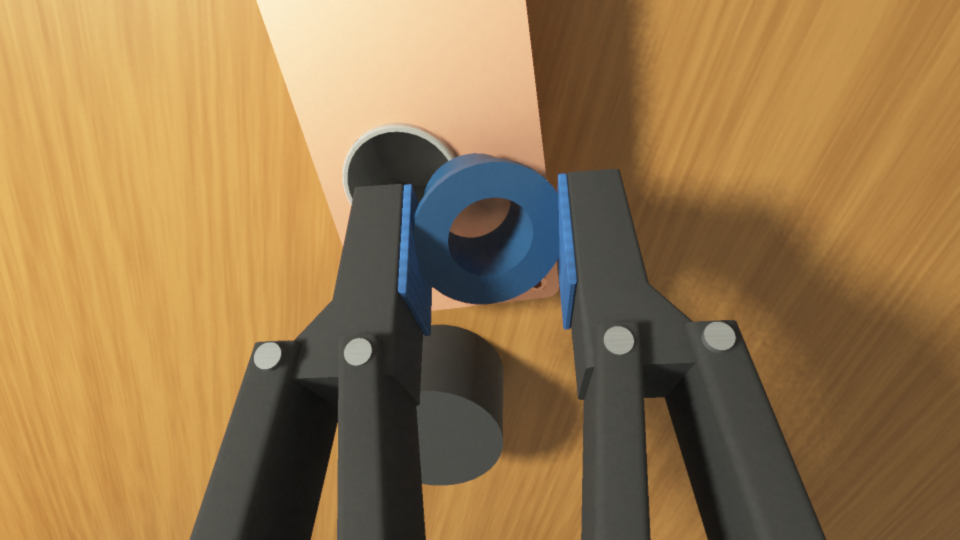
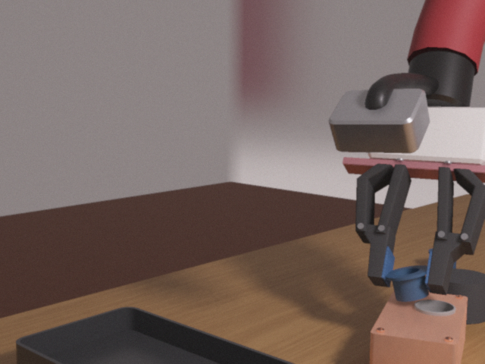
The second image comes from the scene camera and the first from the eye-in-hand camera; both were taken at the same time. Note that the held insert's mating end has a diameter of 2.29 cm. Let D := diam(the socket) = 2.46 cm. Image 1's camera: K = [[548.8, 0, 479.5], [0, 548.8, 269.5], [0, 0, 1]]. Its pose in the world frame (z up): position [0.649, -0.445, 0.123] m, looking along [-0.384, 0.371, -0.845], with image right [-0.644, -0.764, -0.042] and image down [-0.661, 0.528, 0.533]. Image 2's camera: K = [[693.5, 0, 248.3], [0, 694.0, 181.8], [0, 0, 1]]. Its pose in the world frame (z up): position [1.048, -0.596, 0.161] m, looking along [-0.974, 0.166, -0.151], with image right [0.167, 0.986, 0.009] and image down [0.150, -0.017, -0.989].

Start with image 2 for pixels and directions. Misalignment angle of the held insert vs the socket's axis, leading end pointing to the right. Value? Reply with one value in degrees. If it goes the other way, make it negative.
14
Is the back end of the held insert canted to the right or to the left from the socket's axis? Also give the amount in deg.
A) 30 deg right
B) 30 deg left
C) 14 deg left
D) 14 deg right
C
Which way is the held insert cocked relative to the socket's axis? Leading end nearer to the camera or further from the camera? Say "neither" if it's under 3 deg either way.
neither
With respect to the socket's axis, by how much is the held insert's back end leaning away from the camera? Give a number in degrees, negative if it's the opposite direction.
2
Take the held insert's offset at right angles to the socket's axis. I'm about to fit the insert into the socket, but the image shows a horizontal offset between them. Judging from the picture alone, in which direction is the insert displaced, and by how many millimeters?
Left, 15.1 mm.
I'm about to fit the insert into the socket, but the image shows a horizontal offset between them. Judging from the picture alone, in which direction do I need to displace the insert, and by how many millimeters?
Right, 15.1 mm.
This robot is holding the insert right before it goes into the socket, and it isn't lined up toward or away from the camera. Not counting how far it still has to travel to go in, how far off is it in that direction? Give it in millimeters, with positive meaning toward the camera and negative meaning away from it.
-7.1 mm
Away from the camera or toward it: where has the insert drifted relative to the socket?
Away from it
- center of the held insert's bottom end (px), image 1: (473, 203)
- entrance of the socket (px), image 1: (401, 185)
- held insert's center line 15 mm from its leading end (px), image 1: (488, 232)
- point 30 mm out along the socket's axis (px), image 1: (374, 252)
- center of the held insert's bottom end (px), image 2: (412, 296)
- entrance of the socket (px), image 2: (434, 305)
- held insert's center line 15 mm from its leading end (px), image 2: (407, 275)
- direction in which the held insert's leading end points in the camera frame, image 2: [0.22, 0.97, 0.06]
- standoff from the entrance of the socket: 2.9 mm
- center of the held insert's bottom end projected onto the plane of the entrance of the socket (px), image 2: (412, 300)
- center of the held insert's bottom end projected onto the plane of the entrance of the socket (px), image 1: (474, 197)
